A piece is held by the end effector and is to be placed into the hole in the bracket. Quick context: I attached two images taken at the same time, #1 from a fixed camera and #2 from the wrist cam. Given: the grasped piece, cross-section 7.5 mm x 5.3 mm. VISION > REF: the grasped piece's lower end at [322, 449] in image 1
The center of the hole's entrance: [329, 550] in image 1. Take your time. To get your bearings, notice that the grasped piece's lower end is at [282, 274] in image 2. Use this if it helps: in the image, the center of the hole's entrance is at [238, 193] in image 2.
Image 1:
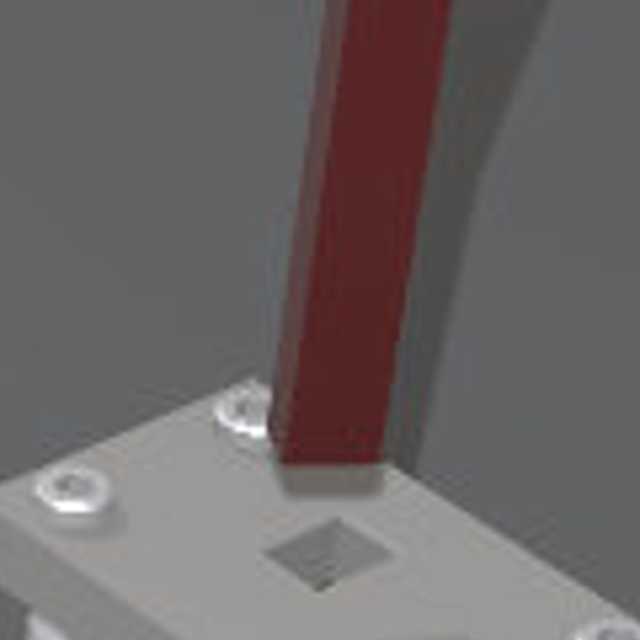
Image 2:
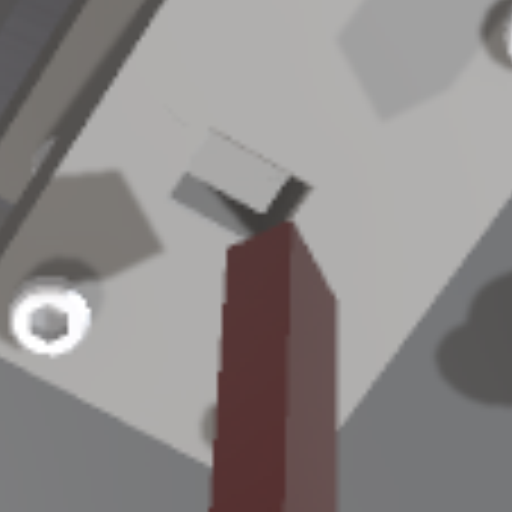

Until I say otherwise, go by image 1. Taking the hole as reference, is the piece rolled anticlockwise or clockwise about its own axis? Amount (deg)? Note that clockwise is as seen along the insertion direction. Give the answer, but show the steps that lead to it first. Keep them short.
Across its leading end, its midline runs from [273, 450] to [370, 447]
Matched to the hole, that would run from [286, 463] to [357, 435]
So it's rolled about 31° clockwise
So: 31 deg clockwise

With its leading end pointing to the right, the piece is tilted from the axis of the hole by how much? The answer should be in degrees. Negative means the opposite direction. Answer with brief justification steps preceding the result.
Leading end at [322, 449]
30 mm back along its center line: [375, 88]
If it were straight, that would be at [372, 95]
The difference has a component of 2.4 px to the right
At about 14.07 px/mm, that's 2.4 / 14.07 = 0.2 mm
Its tail end leans asin(0.2 / 30) = 0° that way
So: 0

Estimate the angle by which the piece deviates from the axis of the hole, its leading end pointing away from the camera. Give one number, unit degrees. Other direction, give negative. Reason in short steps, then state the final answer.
If it were straight, the piece would be seen about 58° from end-on
It's seen about 60° from end-on
Its tail end leans 60 - 58 = 2° further from the camera, so its leading end points nearer to the camera
So: -2

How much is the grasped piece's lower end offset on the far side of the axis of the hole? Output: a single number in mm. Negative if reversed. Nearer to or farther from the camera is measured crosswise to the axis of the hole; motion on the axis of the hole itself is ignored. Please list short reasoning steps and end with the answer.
Image 1: leading end at [322, 449], hole at [329, 550]
Image 2: leading end at [282, 274], hole at [238, 193]
Let g be the gap along the axis, d the offset away from image 1's camera, and s the offset to the right in image 1
s ≈ -1.7 mm
In image 1 it looks 7.5 mm out along the axis: 0.83 g + 0.55 d = 7.5
In image 2 it looks 3.1 mm across the axis (right is positive): -0.99 d - 0.14 s = 3.1
Solving: g = 11.0 mm, d = -2.9 mm
So: -2.9
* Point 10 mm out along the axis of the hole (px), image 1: [345, 442]
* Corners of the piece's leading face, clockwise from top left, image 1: [265, 432], [361, 430], [379, 465], [282, 468]
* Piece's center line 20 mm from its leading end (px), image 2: [278, 412]
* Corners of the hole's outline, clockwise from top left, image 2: [212, 132], [308, 187], [264, 251], [168, 198]
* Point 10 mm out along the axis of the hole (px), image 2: [240, 253]
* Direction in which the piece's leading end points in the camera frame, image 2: [0.00, -0.58, 0.82]
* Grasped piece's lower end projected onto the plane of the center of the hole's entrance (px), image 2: [279, 207]
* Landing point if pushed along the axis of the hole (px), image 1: [305, 568]

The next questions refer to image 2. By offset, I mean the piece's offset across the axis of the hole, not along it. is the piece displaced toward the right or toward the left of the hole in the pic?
toward the right
